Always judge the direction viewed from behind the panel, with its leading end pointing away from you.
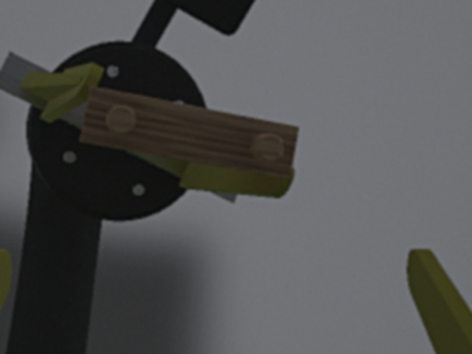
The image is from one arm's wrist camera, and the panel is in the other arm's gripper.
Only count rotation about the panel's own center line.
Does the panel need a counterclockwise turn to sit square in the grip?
Yes
